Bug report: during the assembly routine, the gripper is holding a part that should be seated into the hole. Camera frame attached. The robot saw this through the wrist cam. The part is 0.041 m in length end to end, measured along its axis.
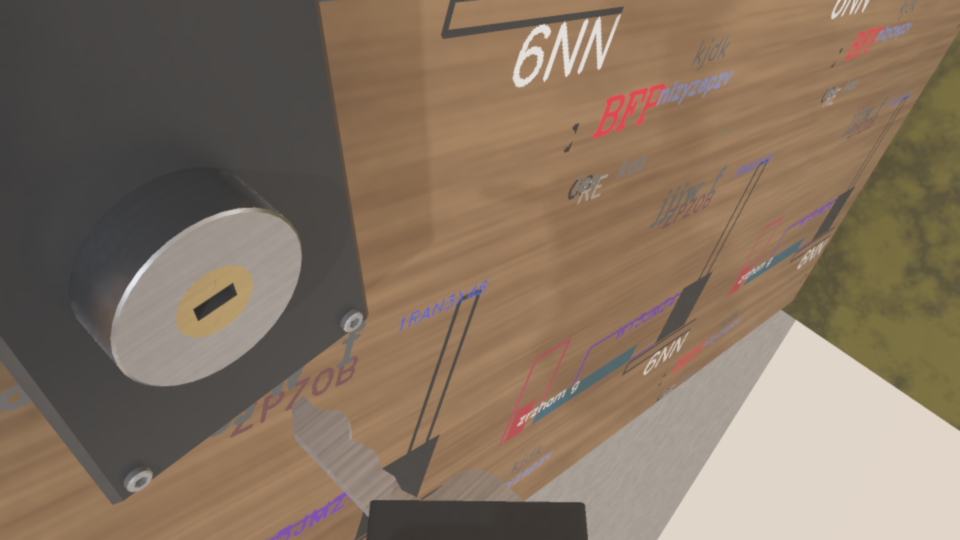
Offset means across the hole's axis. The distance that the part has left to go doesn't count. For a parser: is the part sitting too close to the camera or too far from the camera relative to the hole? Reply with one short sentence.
It is too close to the camera.

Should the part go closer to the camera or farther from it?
Farther

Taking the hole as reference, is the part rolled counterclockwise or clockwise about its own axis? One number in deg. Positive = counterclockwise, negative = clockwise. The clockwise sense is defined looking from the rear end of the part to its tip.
0

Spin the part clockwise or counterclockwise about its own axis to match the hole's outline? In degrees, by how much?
0°

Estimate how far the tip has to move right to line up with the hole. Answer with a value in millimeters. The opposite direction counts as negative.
1.7

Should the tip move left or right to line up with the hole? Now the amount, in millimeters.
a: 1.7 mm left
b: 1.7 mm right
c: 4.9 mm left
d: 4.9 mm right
b

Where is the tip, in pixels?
(299, 405)

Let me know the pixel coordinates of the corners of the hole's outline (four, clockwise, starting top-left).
(192, 309), (232, 282), (237, 294), (197, 321)

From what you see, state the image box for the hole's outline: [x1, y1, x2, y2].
[192, 282, 237, 321]

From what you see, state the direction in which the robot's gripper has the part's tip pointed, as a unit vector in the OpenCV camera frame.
[-0.70, -0.56, 0.44]

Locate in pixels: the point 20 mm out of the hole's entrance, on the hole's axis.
(305, 392)

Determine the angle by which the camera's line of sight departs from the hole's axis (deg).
53°

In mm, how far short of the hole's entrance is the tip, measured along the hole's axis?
21.3 mm

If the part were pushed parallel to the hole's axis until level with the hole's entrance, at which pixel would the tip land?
(202, 306)

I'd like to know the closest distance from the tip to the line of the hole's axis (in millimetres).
2.1 mm
